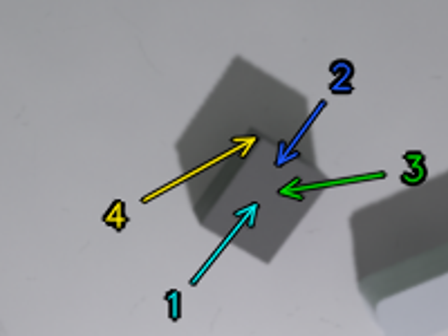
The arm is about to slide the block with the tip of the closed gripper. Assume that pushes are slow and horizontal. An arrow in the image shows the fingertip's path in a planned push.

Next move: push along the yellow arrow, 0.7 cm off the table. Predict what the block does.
It slides, and turns clockwise by about 15° (seen from above).
